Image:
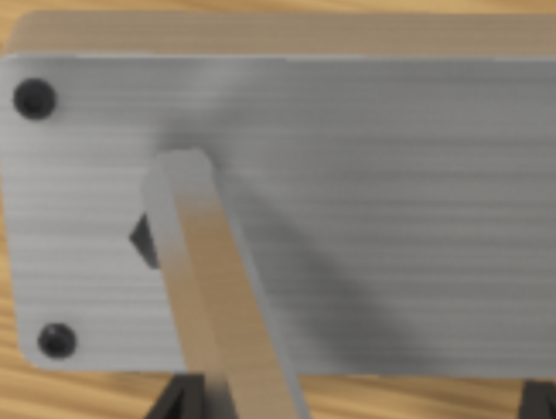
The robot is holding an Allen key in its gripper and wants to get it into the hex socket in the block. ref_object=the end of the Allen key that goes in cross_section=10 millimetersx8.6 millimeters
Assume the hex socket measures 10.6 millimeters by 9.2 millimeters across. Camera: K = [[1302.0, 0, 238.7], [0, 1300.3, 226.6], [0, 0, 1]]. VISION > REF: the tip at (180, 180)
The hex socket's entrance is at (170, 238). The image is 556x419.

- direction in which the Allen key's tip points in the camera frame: [-0.19, -0.51, 0.84]
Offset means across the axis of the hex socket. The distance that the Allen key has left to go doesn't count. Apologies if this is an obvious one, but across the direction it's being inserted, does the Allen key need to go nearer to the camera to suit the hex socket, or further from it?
further
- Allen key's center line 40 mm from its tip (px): (245, 387)
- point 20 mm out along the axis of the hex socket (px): (156, 330)
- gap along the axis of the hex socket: 4 mm
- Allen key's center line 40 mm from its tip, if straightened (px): (147, 386)
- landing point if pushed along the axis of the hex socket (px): (182, 166)
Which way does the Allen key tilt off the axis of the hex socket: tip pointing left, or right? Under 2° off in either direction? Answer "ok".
left
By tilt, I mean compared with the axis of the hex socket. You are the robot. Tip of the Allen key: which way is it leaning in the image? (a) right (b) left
b
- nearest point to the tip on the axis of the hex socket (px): (168, 253)
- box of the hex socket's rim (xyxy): [130, 206, 210, 270]
